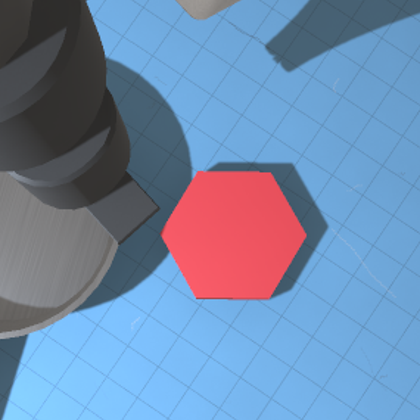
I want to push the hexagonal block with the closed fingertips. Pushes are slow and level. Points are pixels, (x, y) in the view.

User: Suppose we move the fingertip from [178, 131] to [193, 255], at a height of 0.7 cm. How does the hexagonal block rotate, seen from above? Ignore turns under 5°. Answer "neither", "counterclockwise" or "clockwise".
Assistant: counterclockwise
